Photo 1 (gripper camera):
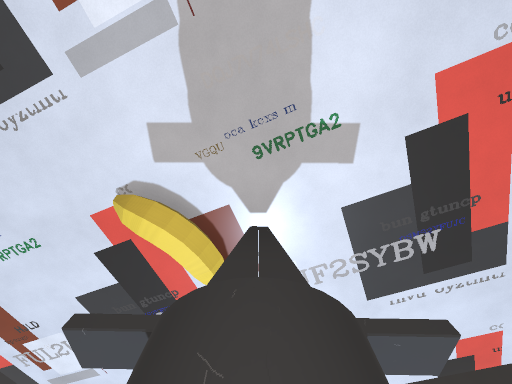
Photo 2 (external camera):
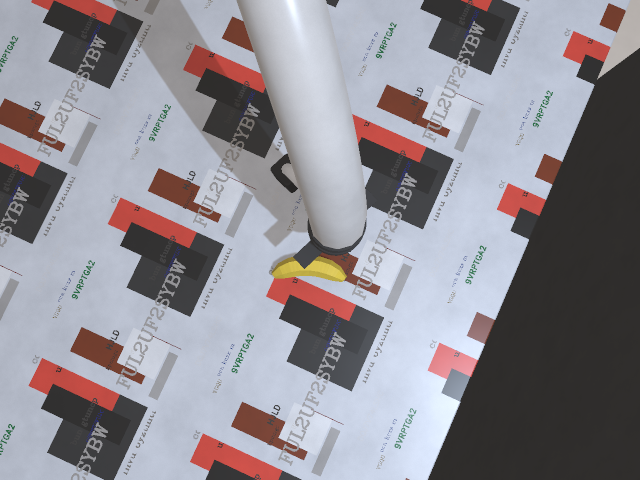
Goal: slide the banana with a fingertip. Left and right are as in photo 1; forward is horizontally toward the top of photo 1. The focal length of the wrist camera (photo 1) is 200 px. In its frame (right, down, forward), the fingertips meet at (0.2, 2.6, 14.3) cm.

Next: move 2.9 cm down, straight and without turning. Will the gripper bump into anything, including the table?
Yes.

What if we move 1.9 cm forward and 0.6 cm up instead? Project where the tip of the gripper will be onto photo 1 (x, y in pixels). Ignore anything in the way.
(259, 208)

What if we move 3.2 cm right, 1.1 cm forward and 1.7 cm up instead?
(311, 228)

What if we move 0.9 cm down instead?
(258, 222)

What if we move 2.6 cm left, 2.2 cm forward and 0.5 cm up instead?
(218, 203)

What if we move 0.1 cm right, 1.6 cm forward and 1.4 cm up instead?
(260, 218)

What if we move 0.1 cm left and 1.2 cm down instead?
(257, 220)
